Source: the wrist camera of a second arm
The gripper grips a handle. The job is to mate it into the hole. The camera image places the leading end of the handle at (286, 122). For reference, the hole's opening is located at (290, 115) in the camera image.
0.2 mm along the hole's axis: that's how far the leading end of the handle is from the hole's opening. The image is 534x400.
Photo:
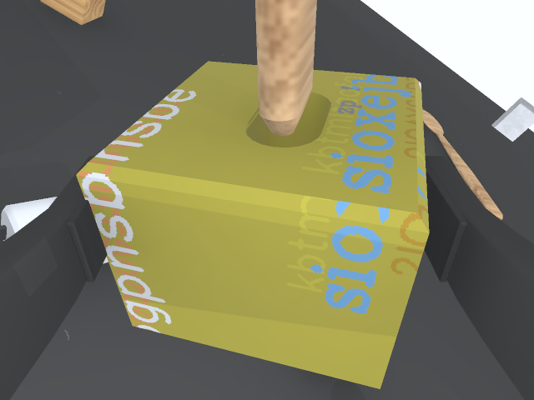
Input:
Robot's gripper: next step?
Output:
Move the handle 0.0028 m farther from the camera. Then guide it straight in.
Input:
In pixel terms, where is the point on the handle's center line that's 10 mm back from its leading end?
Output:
(287, 60)
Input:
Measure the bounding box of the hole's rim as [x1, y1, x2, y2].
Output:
[245, 90, 331, 147]
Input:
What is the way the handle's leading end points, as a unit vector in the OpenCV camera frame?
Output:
[0.02, 0.79, 0.61]
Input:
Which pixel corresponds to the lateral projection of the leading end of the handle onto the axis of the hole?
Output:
(290, 114)
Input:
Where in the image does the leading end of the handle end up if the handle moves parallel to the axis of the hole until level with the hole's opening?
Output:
(286, 123)
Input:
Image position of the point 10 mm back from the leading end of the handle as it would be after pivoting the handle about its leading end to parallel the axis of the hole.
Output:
(287, 60)
